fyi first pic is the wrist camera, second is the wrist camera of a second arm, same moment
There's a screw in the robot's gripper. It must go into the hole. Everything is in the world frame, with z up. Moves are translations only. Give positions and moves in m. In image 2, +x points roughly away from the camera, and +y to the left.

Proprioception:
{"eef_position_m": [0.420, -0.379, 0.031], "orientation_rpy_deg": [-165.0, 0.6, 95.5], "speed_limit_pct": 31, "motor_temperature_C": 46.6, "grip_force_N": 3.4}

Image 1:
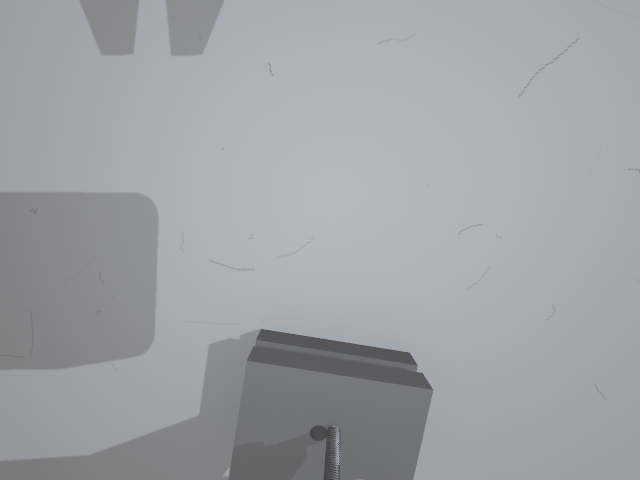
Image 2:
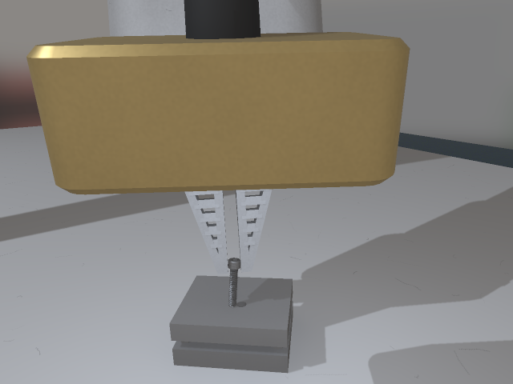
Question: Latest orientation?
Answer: [-165.0, 0.6, 95.5]
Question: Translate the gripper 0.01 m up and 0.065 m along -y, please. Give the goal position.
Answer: [0.420, -0.444, 0.041]
